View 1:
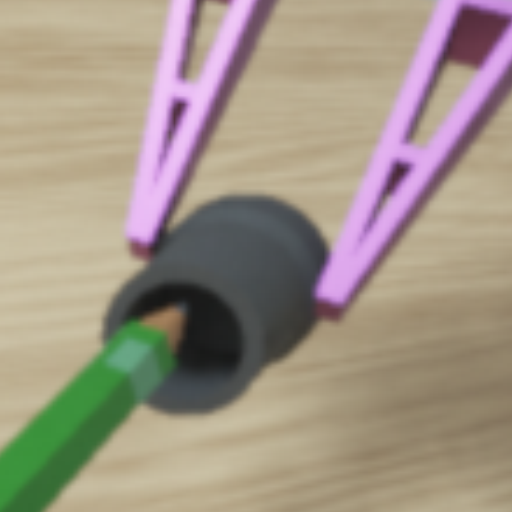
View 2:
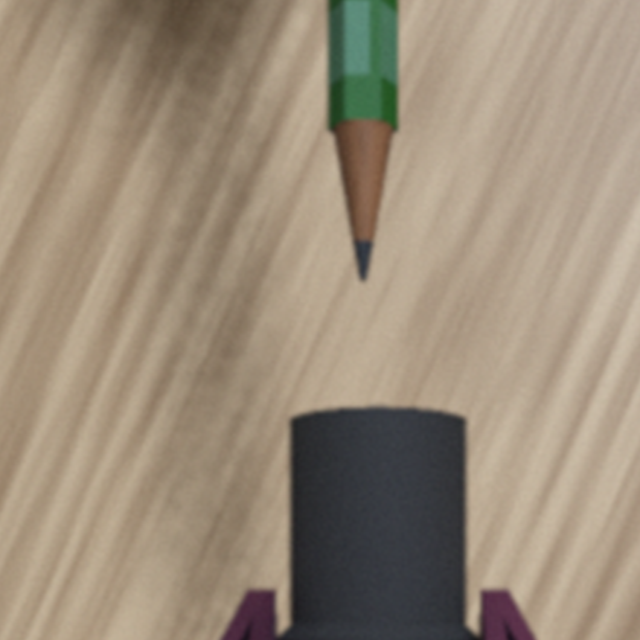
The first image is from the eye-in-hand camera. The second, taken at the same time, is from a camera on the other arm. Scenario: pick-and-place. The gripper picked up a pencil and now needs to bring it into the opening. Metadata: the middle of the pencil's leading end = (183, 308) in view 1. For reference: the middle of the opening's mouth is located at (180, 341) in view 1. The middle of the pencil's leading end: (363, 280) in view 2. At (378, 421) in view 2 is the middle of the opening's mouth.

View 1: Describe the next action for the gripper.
Swing the pencil's tail end 3° toward the top of the picture, pivoting on its leading end. Move the pencil 2.9 mm to the left and 8.0 mm toward the bottom of the picture. Then slide it straight in.
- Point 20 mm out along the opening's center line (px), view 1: (129, 392)
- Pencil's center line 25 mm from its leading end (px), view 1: (111, 385)
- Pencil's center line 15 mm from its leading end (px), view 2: (363, 134)
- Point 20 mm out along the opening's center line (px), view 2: (378, 232)
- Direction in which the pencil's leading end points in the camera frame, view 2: [0.00, 1.00, -0.09]
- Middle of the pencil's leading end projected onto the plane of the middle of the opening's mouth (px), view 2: (363, 407)
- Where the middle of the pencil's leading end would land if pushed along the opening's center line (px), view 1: (214, 278)
